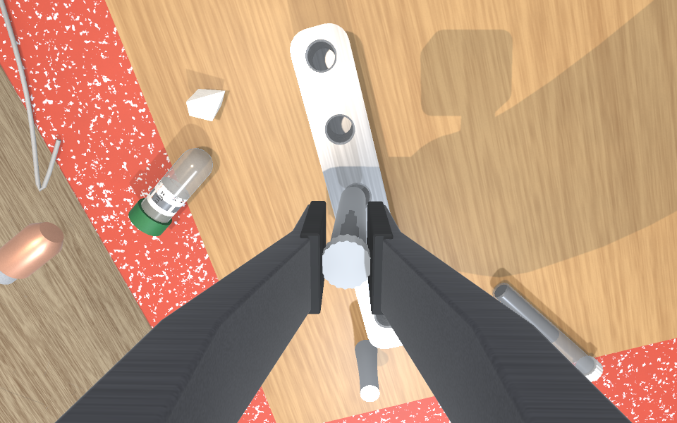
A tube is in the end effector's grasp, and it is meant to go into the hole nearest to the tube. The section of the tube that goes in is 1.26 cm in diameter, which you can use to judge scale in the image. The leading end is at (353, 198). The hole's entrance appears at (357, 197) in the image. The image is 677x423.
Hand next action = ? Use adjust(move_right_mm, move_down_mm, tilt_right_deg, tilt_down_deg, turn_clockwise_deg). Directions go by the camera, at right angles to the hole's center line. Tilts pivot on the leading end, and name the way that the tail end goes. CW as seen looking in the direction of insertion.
adjust(2.4, 1.5, 3, 1, 0)
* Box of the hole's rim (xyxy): [344, 184, 369, 209]
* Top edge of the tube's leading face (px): (353, 187)
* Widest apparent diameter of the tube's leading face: 23 px
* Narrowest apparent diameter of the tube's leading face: 22 px
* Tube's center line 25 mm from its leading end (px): (351, 211)
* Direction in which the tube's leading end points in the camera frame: [0.06, -0.25, 0.97]
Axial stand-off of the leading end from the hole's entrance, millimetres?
Can't tell exactly when looking along the axis: roughly 0 to 23 mm. A look from the side would settle it.
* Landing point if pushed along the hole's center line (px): (352, 194)
